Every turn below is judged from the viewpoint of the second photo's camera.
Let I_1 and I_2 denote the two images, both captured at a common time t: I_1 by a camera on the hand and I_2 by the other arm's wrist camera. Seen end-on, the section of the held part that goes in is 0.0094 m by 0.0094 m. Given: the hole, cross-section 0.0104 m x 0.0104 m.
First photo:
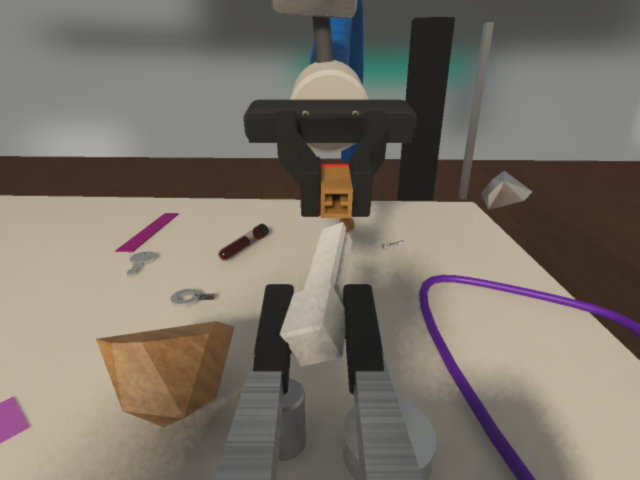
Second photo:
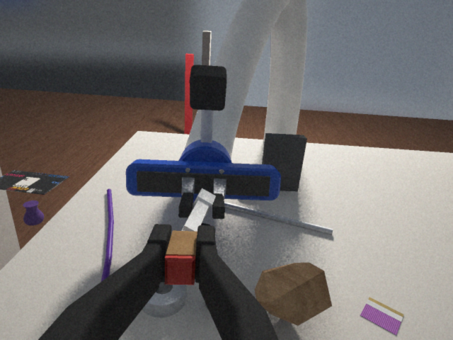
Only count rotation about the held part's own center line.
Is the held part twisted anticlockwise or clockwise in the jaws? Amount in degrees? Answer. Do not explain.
Clockwise, 25.5°
